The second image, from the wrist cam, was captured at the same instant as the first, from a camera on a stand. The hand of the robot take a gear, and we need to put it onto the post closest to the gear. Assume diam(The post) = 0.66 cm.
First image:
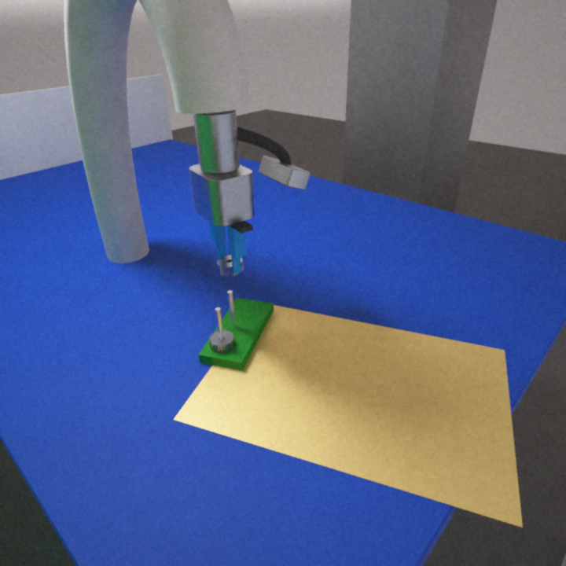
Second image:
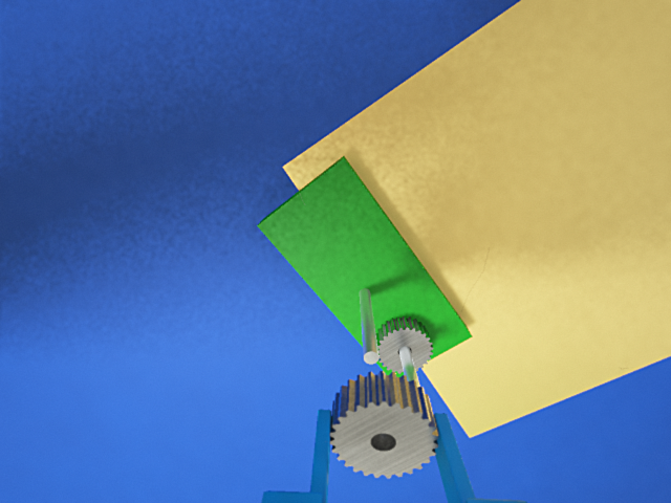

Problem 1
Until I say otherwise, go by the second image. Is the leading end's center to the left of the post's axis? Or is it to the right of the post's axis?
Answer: right
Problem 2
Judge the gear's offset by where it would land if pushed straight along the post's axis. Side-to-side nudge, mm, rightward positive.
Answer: -2 mm
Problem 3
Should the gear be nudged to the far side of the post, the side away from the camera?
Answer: Yes
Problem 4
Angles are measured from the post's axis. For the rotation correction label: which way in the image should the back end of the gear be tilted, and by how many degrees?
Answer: Right, 2°
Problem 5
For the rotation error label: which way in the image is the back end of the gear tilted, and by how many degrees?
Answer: Left, 2°
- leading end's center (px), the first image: [231, 269]
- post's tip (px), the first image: [229, 291]
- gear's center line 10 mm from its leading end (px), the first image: [229, 262]
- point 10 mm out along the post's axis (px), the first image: [229, 285]
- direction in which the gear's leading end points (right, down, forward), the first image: [0.07, 0.85, 0.52]
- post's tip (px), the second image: [371, 357]
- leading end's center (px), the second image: [381, 409]
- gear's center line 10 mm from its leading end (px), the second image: [382, 434]
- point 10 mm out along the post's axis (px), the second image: [372, 373]
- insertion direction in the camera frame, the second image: [0.03, -0.38, 0.92]
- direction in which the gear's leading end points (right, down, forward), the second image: [0.07, -0.41, 0.91]
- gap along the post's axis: 33 mm
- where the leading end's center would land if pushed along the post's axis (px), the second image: [374, 349]
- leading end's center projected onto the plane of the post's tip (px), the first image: [233, 290]
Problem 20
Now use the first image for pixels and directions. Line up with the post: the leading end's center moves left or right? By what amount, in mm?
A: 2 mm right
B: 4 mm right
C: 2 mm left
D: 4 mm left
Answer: D
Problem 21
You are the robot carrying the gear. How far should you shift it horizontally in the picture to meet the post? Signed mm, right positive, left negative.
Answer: -4 mm
